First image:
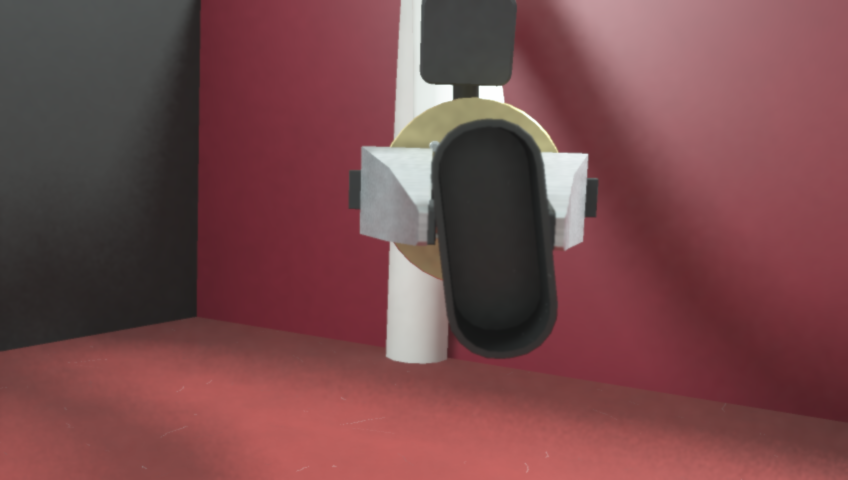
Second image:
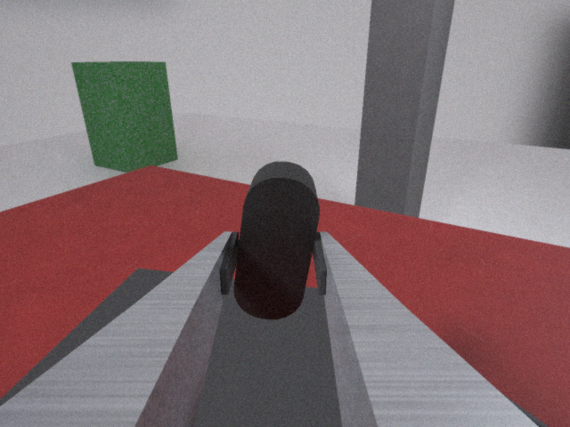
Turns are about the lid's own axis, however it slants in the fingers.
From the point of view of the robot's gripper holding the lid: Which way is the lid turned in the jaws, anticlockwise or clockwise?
Clockwise
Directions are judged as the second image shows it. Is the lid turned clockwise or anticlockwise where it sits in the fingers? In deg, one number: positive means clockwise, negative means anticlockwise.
9
